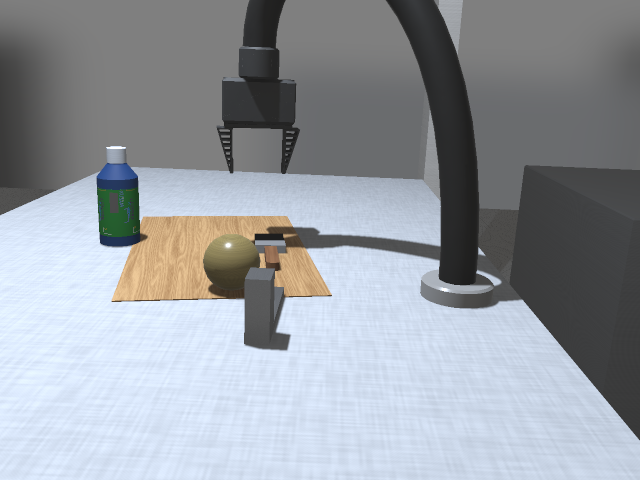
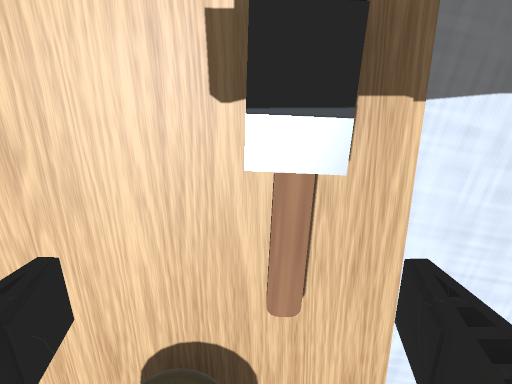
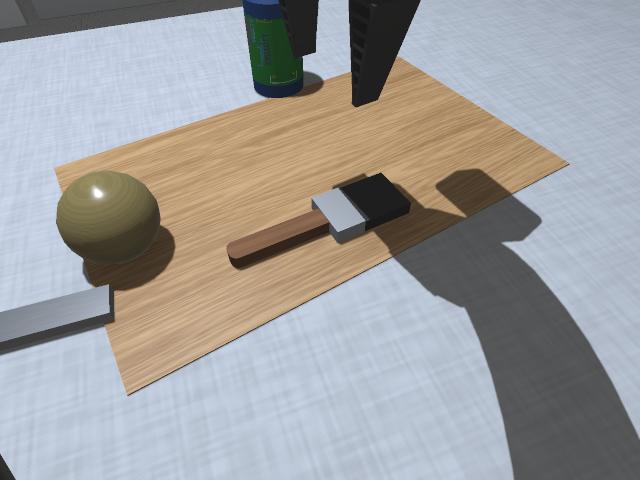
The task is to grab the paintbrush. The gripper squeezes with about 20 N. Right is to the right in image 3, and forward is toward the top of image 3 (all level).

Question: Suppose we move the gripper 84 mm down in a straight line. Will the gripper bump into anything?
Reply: No.
